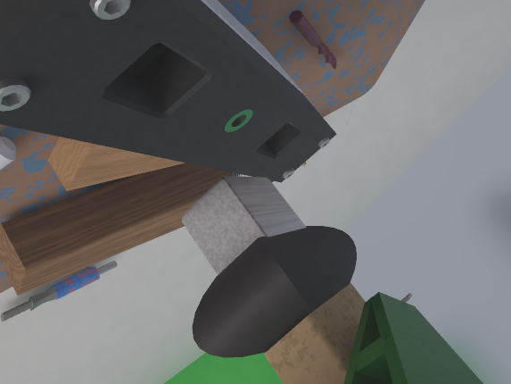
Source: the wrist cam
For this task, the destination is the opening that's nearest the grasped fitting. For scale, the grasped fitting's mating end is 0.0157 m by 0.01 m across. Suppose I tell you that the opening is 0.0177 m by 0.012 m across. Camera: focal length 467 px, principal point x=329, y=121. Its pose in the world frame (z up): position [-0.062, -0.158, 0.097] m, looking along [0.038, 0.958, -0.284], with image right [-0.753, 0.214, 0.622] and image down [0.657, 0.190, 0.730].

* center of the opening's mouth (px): x=162, y=84
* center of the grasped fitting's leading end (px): x=226, y=195
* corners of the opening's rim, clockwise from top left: x=103, y=94, x=159, y=43, x=210, y=75, x=164, y=116
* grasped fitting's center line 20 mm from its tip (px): x=298, y=294
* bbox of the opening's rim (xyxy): [103, 43, 210, 116]
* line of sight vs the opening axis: 58 deg
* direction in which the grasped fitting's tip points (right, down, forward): [-0.62, -0.72, 0.30]
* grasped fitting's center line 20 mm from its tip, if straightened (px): x=298, y=294
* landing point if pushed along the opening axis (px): x=157, y=100
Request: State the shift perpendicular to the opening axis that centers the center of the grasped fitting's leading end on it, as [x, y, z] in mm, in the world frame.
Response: [-3.3, -2.9, 0.0]
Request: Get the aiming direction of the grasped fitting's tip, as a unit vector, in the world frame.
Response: [0.01, 0.02, -1.00]
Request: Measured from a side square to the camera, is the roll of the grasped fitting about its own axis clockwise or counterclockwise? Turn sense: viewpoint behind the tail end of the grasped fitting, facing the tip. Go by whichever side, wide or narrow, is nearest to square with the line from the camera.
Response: counterclockwise
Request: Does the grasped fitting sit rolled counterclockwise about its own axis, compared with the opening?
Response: yes
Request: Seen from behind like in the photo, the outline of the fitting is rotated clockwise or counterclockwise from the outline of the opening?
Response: counterclockwise
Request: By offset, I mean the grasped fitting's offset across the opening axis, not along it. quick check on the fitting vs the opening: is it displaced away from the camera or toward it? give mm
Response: away from the camera, 4 mm
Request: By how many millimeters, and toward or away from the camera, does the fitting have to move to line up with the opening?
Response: 4 mm toward the camera.
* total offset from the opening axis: 4 mm
